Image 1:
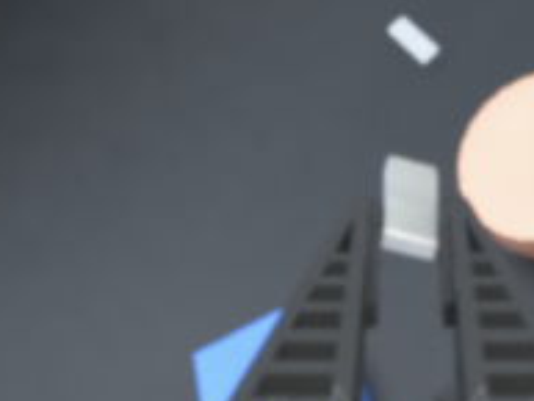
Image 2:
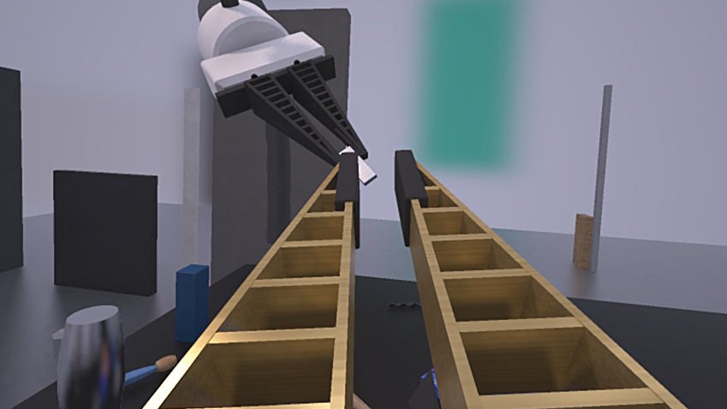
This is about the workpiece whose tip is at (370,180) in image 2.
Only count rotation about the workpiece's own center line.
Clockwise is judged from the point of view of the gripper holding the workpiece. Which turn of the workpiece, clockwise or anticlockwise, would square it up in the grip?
Anticlockwise

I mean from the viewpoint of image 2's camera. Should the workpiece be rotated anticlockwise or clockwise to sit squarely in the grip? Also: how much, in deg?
15° clockwise

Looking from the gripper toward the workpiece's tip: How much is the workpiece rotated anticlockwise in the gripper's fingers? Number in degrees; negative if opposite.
-15

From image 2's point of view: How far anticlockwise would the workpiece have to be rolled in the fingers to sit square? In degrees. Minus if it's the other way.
-15
